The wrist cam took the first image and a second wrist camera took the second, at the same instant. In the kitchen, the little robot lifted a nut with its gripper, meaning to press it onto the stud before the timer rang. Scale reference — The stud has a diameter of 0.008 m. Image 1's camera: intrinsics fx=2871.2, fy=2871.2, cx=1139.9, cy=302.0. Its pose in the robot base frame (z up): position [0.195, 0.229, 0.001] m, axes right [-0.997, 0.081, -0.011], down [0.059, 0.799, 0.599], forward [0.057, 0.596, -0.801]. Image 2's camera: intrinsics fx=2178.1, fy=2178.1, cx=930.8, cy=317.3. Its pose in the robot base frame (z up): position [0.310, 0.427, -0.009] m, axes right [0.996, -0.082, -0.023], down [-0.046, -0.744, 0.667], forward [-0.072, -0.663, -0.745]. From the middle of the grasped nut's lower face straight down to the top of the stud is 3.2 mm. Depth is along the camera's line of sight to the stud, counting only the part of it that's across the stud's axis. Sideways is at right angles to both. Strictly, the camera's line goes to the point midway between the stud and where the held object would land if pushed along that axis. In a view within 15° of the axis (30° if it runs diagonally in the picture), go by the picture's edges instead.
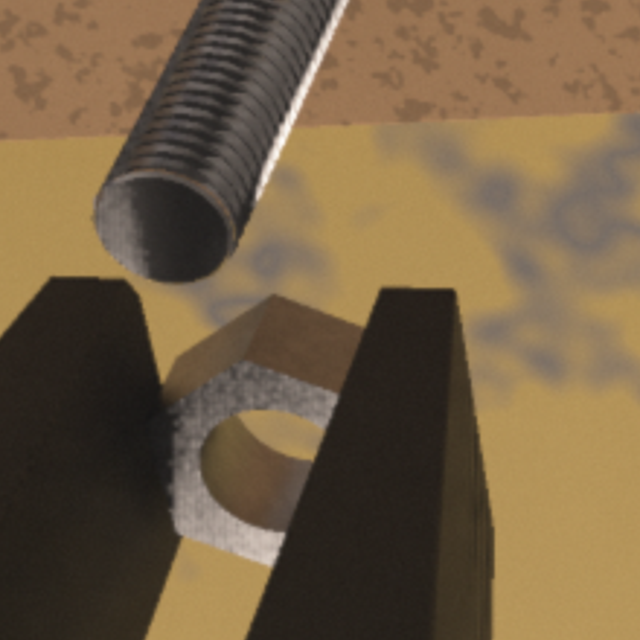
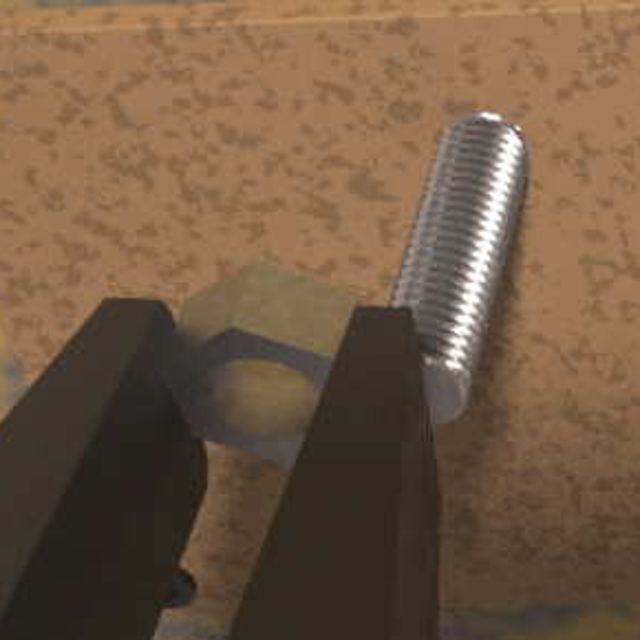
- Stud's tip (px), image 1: x=162, y=231
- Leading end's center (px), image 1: x=306, y=400
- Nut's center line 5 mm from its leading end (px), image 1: x=284, y=452
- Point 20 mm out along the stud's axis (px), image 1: x=48, y=463
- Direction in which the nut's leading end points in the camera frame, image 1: [0.00, -0.54, 0.84]
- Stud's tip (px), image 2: x=414, y=393
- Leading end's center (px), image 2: x=287, y=329
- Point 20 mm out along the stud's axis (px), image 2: x=357, y=593
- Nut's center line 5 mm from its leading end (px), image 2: x=270, y=380
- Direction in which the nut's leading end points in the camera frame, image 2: [0.03, -0.72, 0.70]
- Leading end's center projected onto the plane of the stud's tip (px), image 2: x=297, y=300
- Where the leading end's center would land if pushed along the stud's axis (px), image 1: x=320, y=365

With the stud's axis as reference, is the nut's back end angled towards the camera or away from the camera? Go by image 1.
Towards

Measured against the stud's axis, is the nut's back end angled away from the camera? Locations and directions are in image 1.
No

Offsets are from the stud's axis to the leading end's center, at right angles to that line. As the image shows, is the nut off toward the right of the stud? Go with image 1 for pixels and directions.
Yes

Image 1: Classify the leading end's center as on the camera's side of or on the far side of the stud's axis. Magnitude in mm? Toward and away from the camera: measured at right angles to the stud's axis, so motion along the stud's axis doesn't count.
4.9 mm to the far side

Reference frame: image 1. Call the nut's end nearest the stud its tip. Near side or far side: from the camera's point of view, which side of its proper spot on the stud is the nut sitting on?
Far side
